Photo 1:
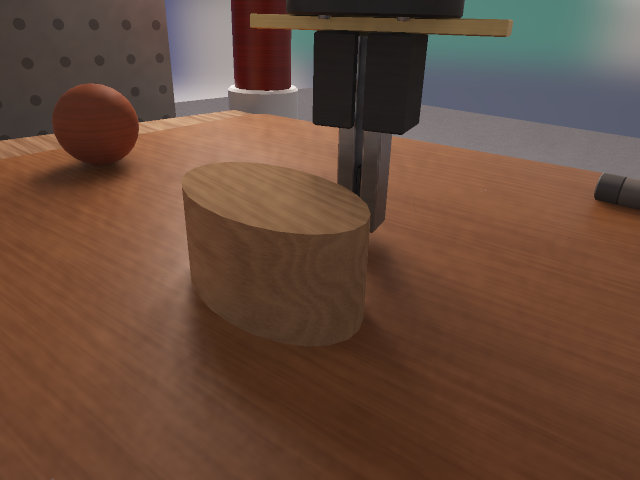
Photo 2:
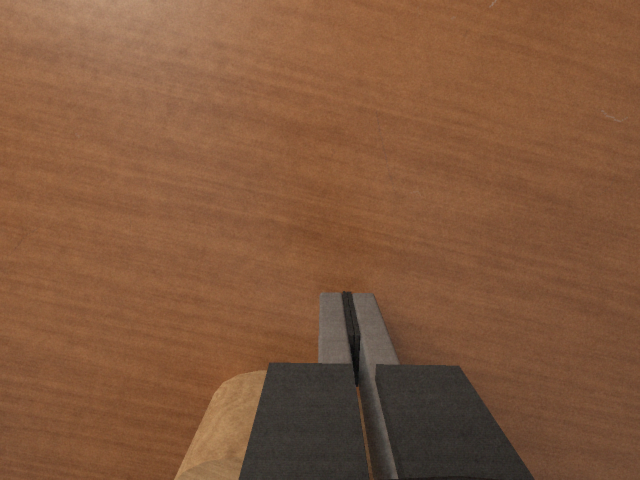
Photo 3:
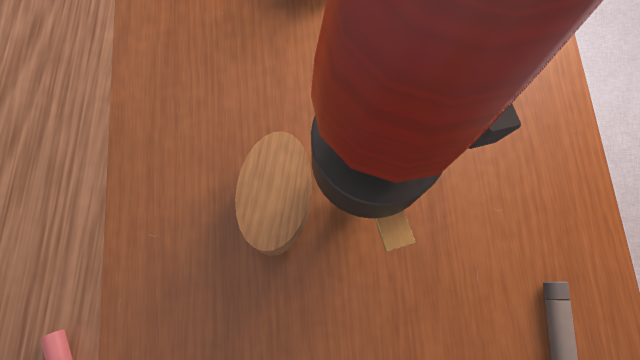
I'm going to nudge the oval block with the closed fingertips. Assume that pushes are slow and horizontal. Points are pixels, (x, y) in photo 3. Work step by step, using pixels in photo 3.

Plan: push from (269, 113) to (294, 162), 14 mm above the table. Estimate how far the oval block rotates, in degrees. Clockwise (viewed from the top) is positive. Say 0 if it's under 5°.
Center of mass: (275, 195)
Looking along the push, its line passes 26 mm left of the center of mass.
Pushing on the left turns it clockwise.
Answer: 16
